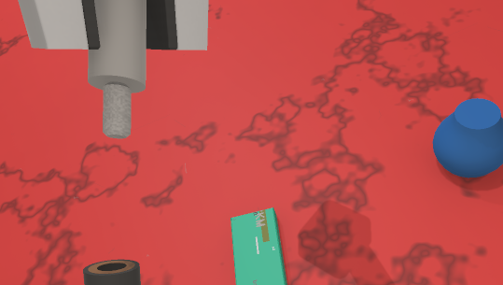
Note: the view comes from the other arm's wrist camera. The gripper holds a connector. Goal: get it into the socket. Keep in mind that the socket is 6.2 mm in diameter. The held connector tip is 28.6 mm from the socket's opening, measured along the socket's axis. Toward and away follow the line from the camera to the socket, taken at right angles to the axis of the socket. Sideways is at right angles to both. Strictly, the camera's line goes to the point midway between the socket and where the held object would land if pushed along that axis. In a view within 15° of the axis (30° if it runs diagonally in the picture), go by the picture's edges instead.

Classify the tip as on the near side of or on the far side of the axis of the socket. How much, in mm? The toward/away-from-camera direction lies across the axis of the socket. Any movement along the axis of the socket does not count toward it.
2 mm to the near side
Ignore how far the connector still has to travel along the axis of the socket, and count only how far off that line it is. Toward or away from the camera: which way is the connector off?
Toward the camera
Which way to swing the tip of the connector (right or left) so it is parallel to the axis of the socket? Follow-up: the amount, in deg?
4 deg right
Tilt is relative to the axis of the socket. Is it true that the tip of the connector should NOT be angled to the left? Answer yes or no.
yes
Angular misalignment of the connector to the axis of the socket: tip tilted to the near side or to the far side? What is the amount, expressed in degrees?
12 deg to the near side
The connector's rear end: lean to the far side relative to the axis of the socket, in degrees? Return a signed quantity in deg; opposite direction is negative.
12
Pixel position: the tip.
[116, 136]
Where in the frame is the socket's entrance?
[111, 266]
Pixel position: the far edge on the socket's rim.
[111, 263]
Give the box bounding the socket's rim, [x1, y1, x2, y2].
[96, 262, 126, 271]
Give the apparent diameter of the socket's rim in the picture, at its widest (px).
30
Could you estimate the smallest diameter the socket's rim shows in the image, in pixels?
8
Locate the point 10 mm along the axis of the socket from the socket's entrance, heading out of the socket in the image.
[108, 223]
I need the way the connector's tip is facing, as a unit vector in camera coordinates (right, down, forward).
[0.00, 1.00, -0.03]
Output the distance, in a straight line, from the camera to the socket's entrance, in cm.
10.6 cm
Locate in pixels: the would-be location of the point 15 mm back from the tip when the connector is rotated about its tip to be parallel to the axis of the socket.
[111, 61]
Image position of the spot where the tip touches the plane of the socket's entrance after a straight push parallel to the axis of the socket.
[125, 267]
